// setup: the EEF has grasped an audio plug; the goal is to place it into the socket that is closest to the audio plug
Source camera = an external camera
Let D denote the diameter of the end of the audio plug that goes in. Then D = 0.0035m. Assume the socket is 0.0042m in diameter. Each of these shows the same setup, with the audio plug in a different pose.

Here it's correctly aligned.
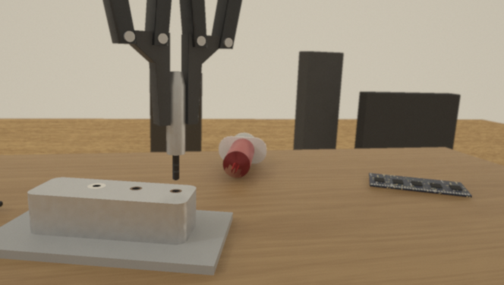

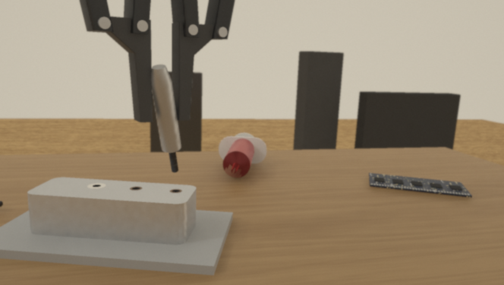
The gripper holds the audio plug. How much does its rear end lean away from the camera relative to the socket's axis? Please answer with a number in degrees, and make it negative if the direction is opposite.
-18
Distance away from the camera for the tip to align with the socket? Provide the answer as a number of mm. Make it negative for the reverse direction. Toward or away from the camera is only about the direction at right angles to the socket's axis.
5
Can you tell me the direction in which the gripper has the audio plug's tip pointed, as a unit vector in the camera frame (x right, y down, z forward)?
[0.03, 0.86, 0.52]

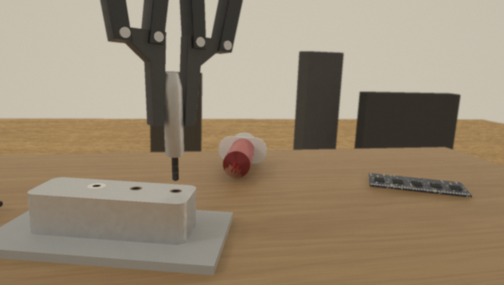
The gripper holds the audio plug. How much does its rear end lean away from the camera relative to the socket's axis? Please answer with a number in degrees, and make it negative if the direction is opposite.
-6
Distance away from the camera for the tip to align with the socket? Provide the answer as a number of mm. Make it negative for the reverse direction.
0
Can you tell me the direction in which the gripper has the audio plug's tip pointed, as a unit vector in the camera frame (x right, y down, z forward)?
[-0.03, 0.95, 0.31]
